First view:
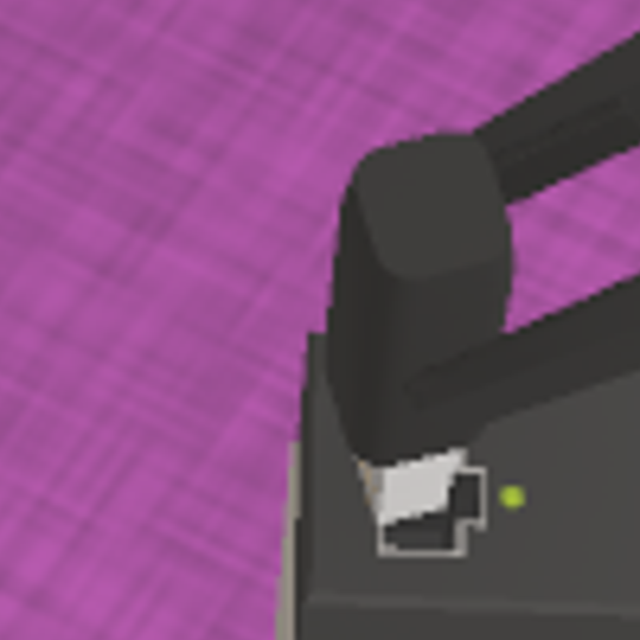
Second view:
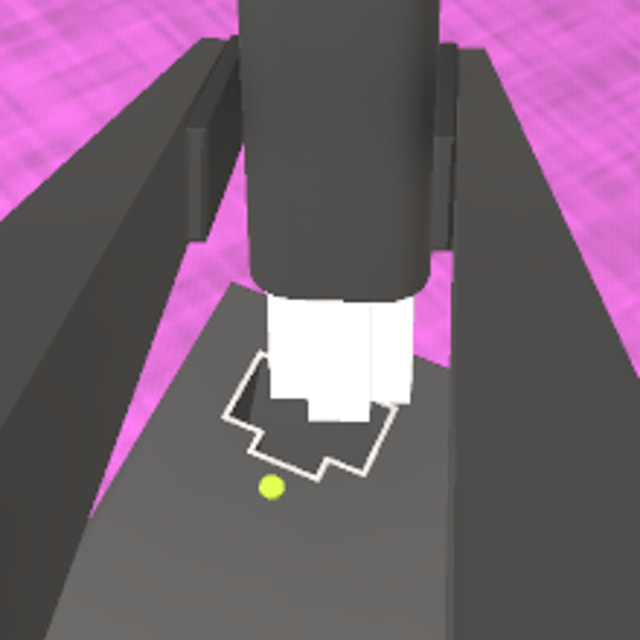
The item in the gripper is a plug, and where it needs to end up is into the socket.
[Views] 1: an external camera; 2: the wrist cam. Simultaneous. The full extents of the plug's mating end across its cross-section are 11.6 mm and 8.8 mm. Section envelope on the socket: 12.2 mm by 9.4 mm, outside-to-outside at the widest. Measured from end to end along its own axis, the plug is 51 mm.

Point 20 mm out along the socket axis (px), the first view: (436, 369)
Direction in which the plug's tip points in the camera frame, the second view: [-0.03, 0.77, 0.63]
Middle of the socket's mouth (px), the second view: (310, 412)
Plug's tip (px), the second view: (343, 372)
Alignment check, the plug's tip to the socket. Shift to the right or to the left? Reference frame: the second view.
Left
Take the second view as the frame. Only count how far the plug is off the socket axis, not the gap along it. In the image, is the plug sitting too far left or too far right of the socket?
Right
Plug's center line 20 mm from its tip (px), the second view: (342, 200)
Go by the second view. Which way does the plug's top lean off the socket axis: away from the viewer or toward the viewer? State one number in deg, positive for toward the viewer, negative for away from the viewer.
-2
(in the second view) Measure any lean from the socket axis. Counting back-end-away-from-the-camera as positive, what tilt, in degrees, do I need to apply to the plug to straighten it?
-2 degrees
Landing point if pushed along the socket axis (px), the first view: (391, 482)
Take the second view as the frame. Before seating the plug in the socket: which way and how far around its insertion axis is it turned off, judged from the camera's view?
counterclockwise 18°
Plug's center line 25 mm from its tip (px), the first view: (411, 341)
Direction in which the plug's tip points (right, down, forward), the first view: [0.00, 0.29, 0.96]
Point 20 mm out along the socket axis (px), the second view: (346, 257)
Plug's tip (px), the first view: (393, 462)
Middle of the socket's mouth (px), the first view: (420, 495)
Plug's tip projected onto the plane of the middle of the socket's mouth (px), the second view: (337, 395)
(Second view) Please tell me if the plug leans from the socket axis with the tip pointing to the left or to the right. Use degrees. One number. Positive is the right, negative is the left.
9
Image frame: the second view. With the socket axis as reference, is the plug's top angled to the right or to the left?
Left
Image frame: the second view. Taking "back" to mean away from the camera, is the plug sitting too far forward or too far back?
too far back
